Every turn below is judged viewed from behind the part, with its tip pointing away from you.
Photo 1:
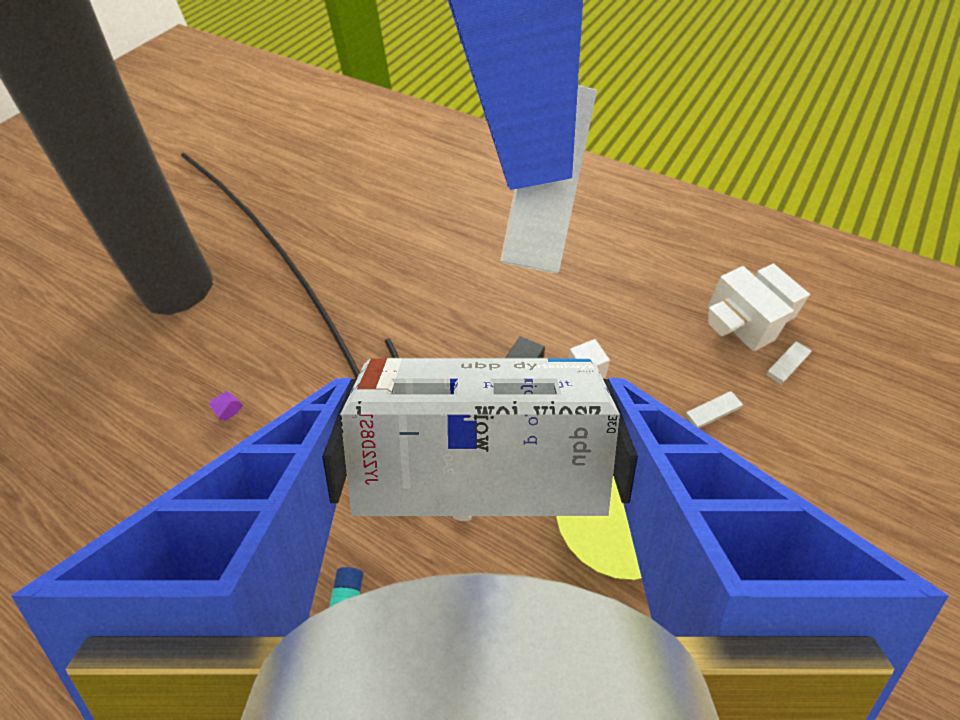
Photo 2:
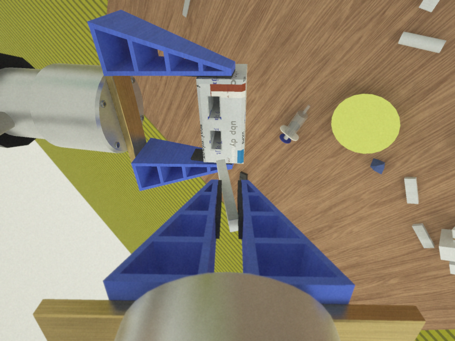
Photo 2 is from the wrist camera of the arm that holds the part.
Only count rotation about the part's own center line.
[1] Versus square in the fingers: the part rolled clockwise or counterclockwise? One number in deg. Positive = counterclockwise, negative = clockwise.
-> 4
